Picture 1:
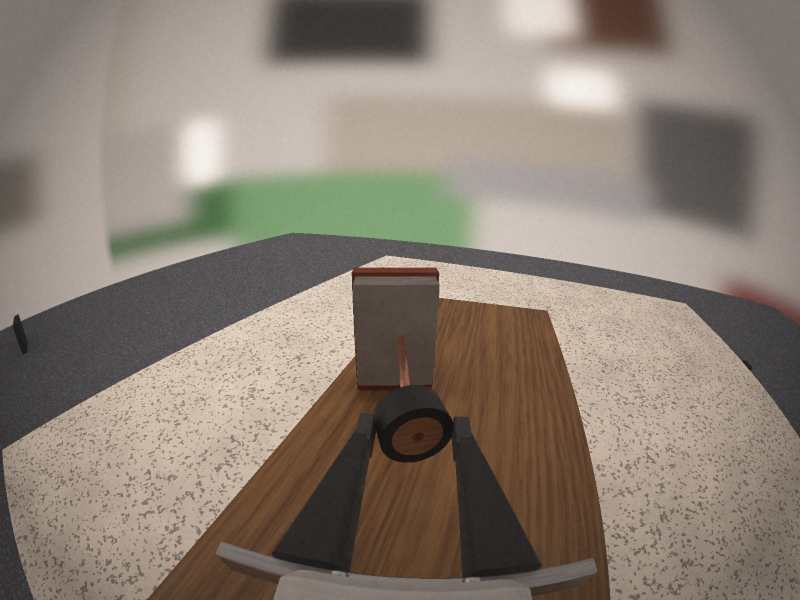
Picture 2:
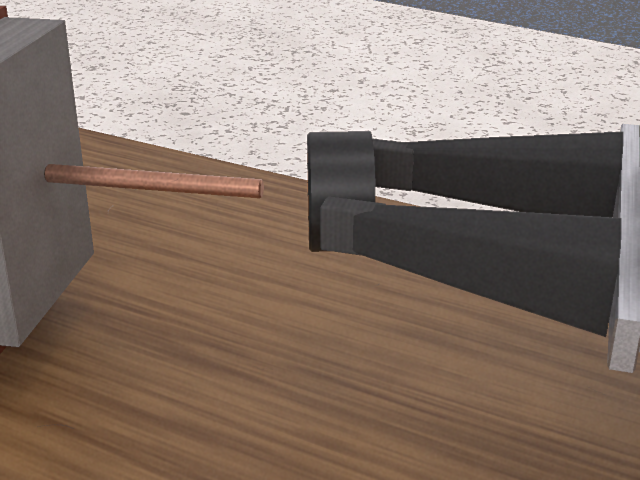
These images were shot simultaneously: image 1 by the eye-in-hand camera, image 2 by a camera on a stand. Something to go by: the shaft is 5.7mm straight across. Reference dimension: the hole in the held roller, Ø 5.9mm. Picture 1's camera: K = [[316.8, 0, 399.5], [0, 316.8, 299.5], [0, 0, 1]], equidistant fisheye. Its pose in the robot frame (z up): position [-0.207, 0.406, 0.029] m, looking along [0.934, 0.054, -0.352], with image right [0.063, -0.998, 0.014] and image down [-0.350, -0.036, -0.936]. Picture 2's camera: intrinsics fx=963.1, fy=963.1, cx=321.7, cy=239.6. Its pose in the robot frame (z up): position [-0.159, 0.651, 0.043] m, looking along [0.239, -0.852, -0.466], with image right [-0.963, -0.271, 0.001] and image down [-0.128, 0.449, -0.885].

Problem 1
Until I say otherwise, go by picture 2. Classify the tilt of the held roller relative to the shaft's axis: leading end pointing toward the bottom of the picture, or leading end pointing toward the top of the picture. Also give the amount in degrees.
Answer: Down, 5°
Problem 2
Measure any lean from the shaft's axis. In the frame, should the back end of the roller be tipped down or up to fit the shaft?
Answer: down
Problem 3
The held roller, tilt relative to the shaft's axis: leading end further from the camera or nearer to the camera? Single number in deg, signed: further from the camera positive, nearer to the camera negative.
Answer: -10
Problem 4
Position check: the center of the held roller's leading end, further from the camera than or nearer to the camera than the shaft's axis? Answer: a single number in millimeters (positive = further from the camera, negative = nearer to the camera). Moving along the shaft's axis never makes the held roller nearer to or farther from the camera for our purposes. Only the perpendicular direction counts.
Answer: 0
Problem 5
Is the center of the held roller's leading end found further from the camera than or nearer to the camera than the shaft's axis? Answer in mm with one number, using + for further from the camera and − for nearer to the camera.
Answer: 0
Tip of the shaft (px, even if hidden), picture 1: (406, 395)
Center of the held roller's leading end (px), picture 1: (407, 412)
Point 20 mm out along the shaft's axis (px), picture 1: (408, 421)
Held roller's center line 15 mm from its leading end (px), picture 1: (415, 432)
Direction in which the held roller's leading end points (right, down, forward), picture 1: [-0.24, -0.34, 0.91]
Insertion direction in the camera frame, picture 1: [-0.04, -0.35, 0.94]
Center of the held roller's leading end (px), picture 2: (307, 192)
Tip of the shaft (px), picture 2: (262, 188)
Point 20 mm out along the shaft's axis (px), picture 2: (329, 193)
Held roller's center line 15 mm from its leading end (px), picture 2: (359, 191)
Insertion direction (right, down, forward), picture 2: [-0.99, -0.08, 0.15]
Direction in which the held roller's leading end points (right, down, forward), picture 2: [-1.00, 0.02, -0.02]
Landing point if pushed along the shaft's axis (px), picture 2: (262, 188)
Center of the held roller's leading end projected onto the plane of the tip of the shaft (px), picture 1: (406, 395)
